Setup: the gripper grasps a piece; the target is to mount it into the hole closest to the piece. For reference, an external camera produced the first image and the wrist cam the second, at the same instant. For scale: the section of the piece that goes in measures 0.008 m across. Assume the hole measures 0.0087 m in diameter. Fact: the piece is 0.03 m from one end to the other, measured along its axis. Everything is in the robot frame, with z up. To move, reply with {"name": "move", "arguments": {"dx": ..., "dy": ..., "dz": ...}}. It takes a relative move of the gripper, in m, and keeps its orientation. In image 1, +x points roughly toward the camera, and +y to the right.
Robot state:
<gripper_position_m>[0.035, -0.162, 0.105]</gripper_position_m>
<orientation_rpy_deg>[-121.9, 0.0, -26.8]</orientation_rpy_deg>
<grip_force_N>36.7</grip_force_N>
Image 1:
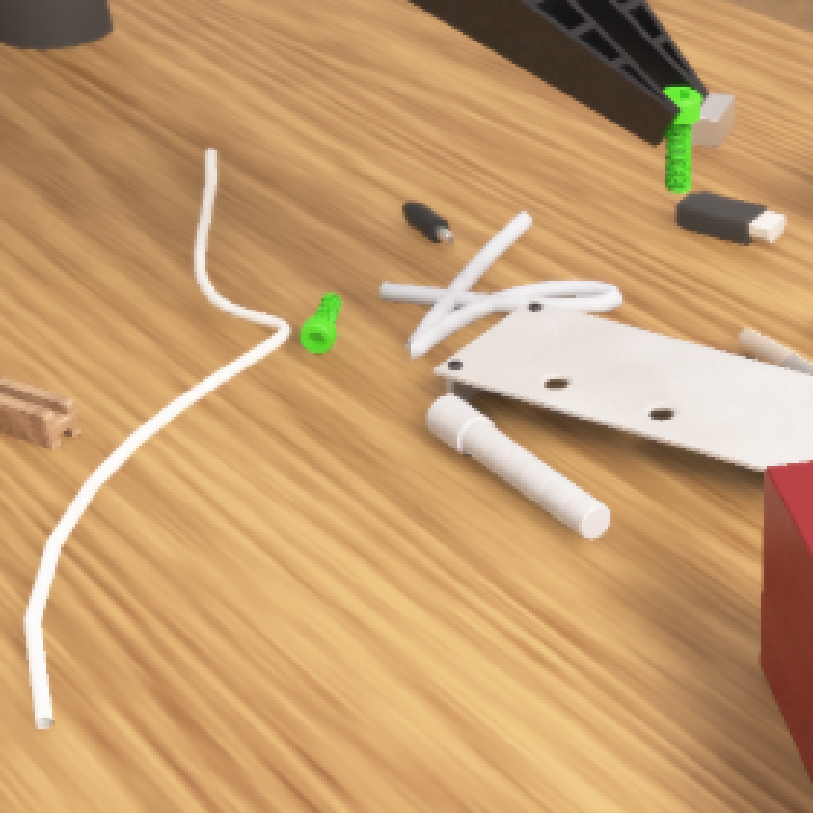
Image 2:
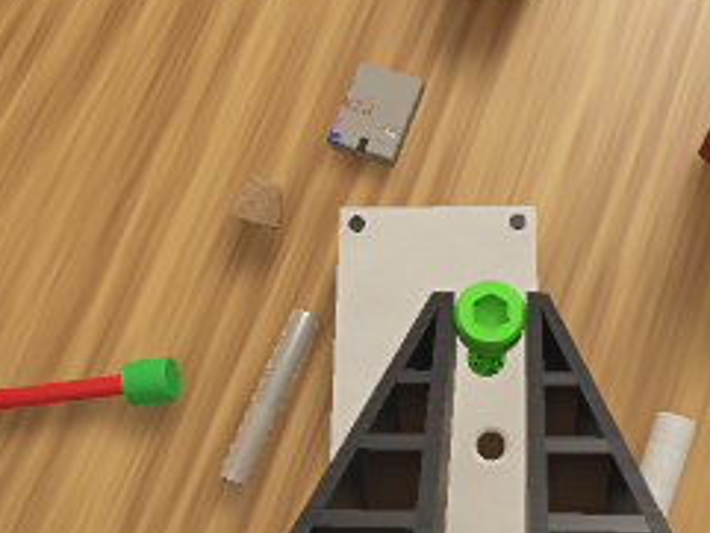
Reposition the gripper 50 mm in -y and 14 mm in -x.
{"name": "move", "arguments": {"dx": -0.014, "dy": -0.050, "dz": 0.000}}
